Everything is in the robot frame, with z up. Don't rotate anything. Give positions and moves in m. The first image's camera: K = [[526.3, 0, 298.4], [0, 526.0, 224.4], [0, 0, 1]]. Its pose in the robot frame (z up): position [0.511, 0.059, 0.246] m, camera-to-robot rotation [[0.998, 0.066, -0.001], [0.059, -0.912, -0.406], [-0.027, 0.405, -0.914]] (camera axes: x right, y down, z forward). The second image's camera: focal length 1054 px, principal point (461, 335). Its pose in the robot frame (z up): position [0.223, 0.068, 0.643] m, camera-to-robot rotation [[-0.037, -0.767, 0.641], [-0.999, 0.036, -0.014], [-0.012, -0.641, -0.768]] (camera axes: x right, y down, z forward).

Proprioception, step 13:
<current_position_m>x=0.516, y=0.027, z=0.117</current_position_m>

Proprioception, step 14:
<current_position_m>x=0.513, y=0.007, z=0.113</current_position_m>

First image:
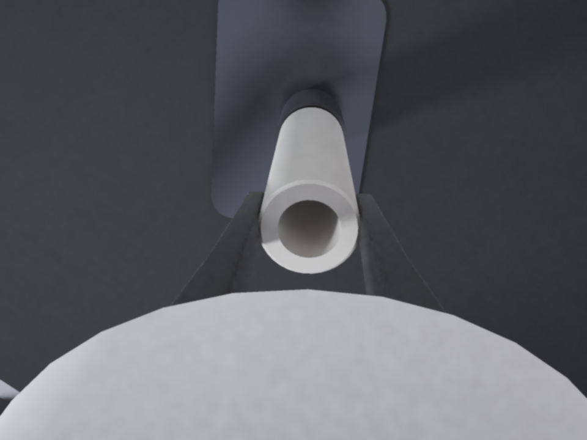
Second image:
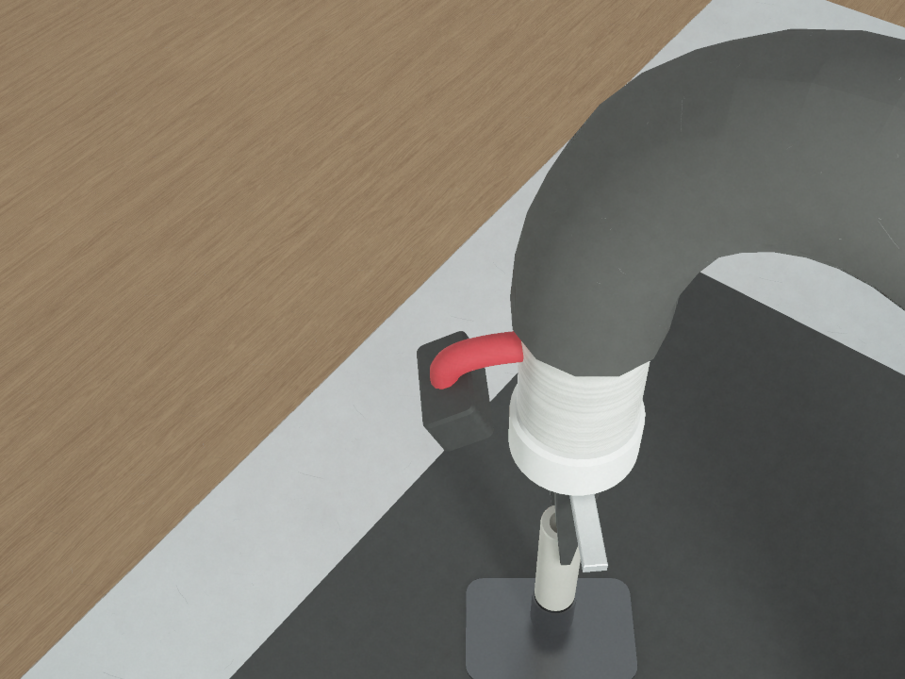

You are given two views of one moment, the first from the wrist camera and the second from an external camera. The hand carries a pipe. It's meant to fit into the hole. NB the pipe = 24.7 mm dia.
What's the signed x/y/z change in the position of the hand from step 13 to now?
x=-0.003, y=-0.020, z=-0.004
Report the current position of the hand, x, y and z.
x=0.513, y=0.007, z=0.113
